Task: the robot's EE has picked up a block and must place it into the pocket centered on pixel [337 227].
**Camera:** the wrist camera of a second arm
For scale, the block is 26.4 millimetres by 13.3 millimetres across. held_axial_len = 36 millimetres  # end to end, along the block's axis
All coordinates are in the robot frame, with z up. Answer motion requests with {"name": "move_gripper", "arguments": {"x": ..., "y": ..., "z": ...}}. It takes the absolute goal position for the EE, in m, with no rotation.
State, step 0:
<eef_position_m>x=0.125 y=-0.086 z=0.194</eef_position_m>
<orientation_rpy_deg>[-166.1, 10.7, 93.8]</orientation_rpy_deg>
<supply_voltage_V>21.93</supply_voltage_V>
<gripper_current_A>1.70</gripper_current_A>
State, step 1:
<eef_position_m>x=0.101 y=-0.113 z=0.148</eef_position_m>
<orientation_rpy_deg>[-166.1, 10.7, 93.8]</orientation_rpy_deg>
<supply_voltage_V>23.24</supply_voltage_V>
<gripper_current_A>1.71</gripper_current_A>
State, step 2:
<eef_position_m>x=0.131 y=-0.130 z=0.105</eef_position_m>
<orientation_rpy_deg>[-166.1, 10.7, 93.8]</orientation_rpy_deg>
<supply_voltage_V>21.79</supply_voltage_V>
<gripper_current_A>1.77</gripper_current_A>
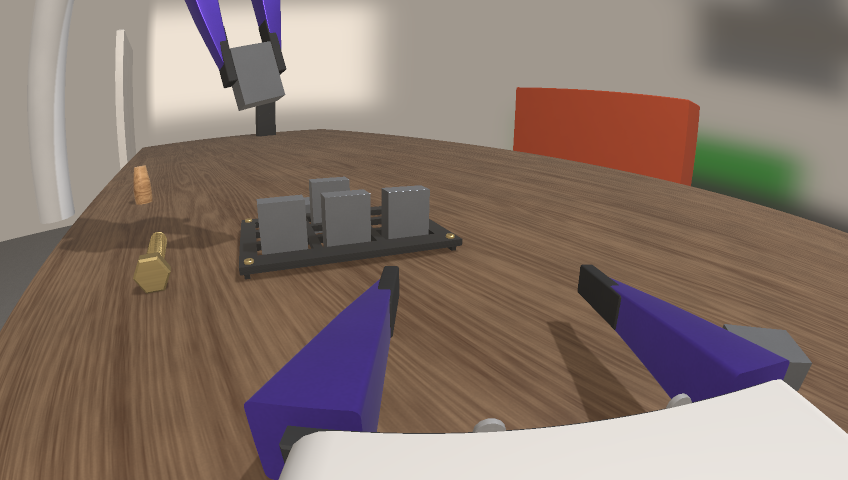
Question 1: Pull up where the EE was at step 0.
x=0.125 y=-0.086 z=0.194
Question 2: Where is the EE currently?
x=0.131 y=-0.130 z=0.105
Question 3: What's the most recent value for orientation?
[-166.1, 10.7, 93.8]
